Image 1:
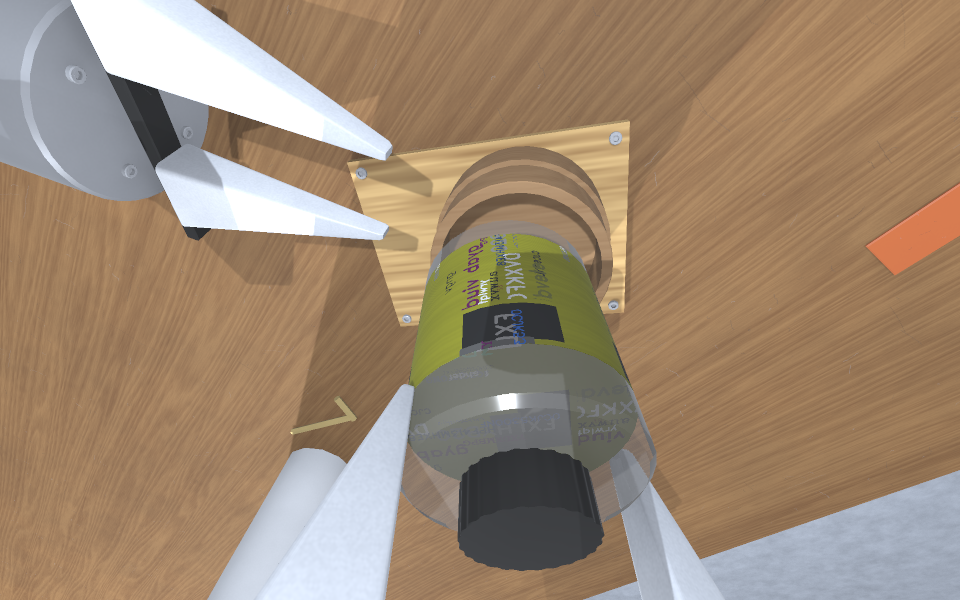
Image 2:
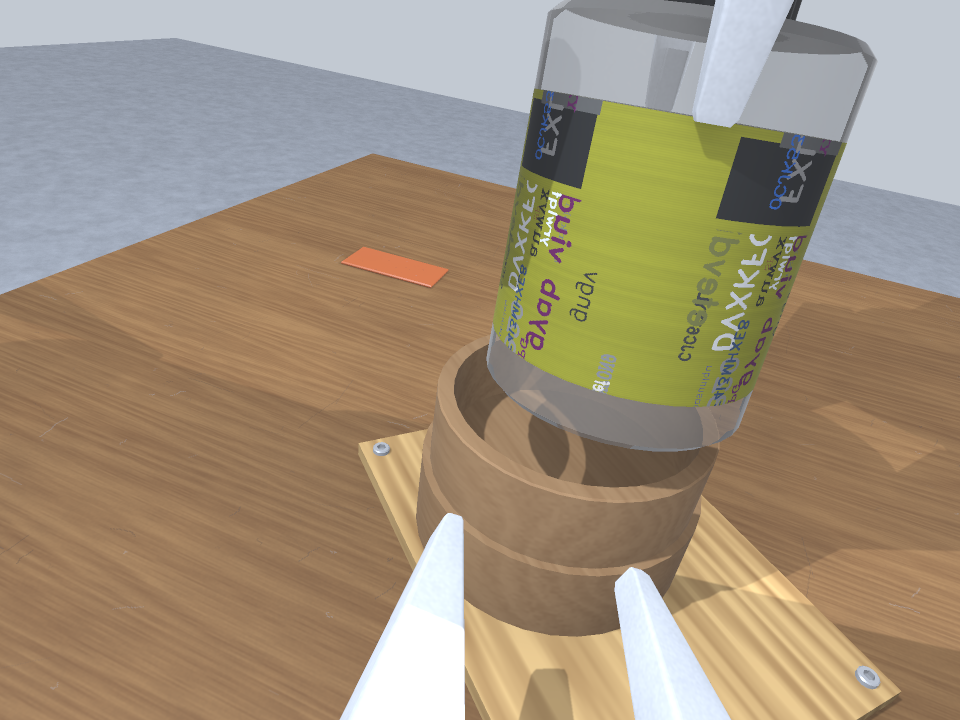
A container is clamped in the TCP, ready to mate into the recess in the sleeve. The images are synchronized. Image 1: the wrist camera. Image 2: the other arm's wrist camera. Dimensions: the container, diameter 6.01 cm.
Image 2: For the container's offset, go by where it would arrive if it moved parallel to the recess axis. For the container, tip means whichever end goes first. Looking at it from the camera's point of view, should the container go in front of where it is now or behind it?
behind
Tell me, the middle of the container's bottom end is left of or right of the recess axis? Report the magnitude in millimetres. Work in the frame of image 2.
6.4 mm right
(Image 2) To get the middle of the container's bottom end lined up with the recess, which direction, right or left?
left
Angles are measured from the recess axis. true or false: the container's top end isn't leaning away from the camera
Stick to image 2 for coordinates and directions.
false
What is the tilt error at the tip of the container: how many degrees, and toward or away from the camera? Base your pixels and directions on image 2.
8° toward the camera
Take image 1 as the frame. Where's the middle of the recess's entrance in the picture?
[519, 271]
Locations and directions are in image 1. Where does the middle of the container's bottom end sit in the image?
[505, 290]
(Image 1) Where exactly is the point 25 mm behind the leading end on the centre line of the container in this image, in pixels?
[510, 334]
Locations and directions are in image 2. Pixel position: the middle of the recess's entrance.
[577, 398]
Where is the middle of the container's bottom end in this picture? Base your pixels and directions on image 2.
[608, 385]
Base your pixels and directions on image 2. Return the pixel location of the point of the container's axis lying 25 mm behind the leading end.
[635, 286]
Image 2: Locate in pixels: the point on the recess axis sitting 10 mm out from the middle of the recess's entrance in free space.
[586, 365]
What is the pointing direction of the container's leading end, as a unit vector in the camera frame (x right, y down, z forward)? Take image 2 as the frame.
[-0.16, 0.90, 0.41]
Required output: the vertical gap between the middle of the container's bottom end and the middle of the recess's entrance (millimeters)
6.6
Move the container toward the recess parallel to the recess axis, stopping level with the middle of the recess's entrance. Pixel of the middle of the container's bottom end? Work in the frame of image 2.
[602, 407]
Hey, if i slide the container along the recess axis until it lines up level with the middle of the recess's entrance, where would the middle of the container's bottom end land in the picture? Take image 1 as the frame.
[507, 281]
